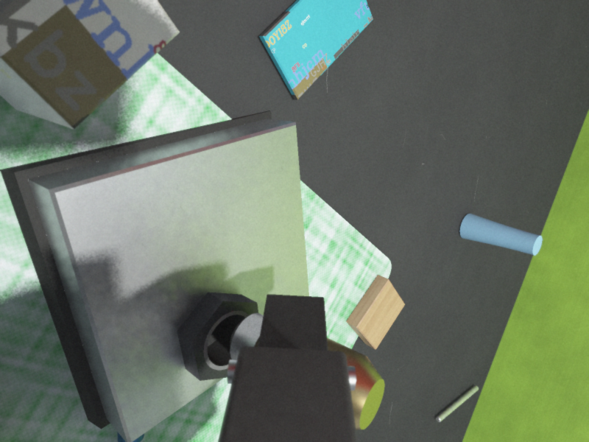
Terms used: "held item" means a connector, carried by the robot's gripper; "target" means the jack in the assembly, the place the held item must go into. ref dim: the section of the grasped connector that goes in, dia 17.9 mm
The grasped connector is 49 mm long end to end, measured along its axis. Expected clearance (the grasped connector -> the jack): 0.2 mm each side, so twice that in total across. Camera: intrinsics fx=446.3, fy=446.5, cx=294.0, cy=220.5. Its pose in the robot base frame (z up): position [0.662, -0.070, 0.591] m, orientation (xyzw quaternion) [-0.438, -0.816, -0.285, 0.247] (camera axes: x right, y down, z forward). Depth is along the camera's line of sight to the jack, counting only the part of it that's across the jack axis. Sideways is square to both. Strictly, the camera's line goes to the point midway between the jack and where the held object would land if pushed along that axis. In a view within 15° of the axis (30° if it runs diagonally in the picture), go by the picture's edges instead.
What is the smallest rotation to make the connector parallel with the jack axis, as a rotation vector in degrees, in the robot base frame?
[8, 2, 0]

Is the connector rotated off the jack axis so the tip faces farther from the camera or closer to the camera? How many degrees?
closer, 8.2°

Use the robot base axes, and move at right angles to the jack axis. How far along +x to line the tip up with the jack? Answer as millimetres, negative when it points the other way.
3.5

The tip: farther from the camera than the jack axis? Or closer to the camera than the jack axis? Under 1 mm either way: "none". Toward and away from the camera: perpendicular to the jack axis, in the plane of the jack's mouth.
farther
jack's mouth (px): [229, 340]
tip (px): [243, 335]
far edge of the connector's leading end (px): [251, 340]
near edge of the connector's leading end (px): [234, 329]
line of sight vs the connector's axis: 56.6°
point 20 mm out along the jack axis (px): [269, 366]
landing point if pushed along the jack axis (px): [238, 332]
